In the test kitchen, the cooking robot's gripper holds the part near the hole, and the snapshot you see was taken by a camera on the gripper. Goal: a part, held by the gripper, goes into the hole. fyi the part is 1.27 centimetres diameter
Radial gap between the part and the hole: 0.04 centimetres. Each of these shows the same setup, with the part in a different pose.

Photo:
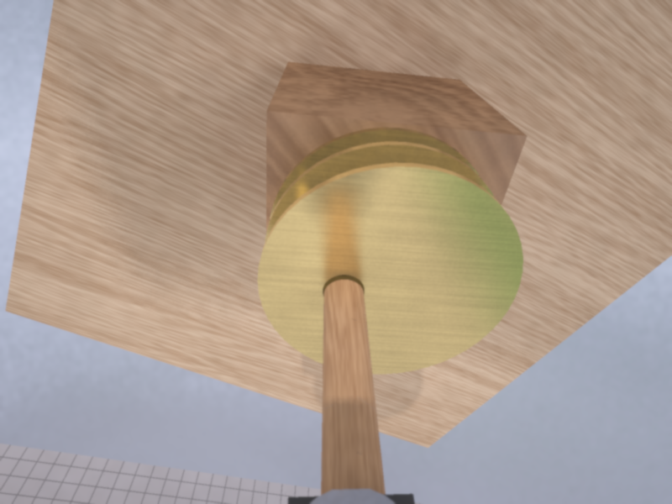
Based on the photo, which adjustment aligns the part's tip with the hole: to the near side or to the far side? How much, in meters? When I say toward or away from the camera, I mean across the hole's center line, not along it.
0.0000 m
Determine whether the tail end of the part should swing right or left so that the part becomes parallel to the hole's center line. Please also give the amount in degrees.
0 degrees
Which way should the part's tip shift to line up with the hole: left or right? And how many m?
0.0000 m
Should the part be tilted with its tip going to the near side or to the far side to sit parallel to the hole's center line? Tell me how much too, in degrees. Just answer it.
0 degrees

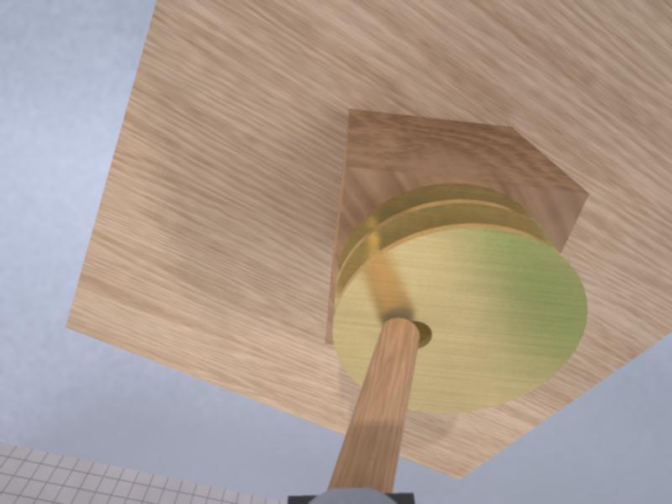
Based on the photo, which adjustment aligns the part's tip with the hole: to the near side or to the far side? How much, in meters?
0.0048 m to the far side
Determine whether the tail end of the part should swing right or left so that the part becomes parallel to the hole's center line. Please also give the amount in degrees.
12 degrees right
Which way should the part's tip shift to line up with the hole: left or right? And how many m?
0.0036 m right
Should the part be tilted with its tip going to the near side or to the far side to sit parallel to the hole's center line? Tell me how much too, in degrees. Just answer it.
12 degrees to the near side

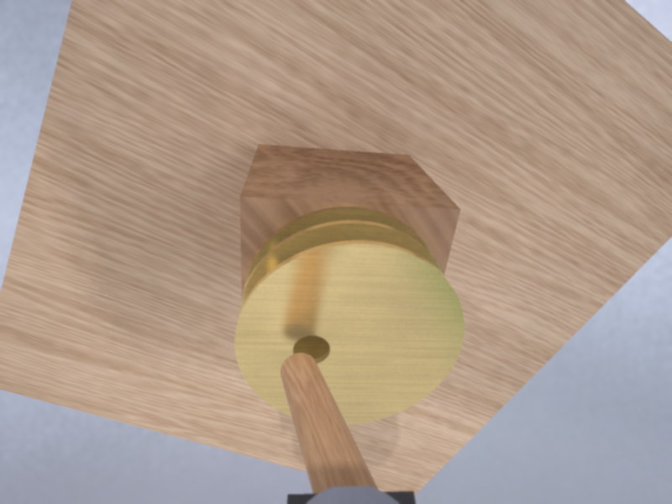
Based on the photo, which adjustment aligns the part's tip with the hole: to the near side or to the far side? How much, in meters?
0.0002 m to the near side
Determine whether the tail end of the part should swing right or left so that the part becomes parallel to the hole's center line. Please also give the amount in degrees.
10 degrees left
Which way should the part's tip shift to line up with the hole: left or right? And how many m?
0.0048 m right
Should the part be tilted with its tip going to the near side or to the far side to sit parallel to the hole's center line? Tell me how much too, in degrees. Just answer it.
18 degrees to the near side

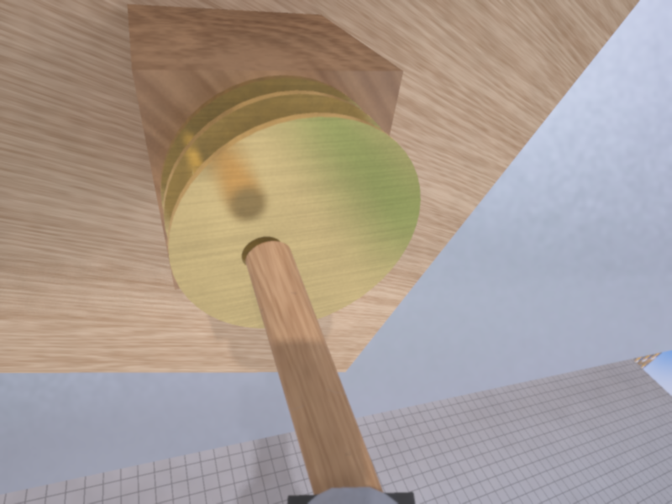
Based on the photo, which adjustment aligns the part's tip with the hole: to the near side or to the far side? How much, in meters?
0.0107 m to the far side
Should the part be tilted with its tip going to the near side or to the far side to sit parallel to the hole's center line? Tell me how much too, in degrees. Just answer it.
10 degrees to the far side
